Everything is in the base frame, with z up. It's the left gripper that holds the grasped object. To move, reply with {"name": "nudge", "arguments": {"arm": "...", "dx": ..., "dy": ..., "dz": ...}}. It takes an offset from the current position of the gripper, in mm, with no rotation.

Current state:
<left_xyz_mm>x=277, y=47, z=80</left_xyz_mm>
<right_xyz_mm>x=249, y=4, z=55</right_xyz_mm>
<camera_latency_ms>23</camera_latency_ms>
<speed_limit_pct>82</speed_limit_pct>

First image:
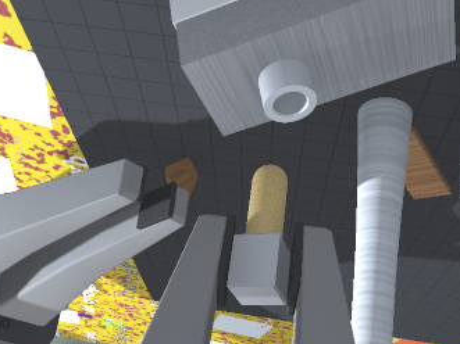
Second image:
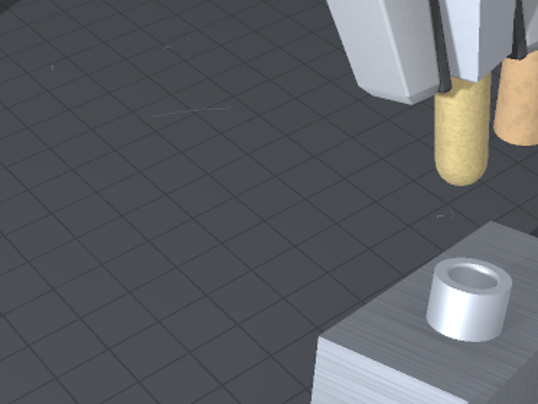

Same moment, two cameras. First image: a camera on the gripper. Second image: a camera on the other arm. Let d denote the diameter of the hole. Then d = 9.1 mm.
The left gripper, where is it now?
x=277, y=47, z=80

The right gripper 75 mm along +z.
{"name": "nudge", "arguments": {"arm": "right", "dx": 0, "dy": 0, "dz": 75}}
